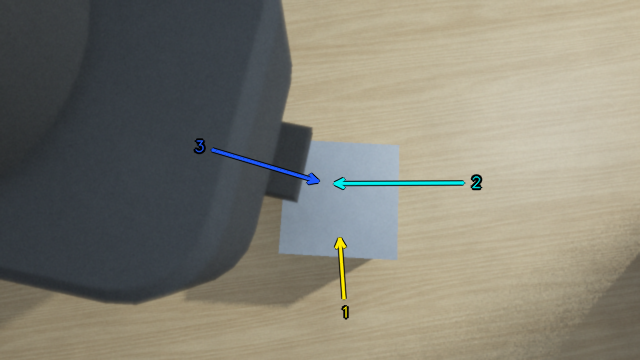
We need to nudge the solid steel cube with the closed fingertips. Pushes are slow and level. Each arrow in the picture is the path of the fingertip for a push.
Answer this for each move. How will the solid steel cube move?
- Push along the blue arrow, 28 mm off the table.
It slides, and turns clockwise by about 10° (seen from above).
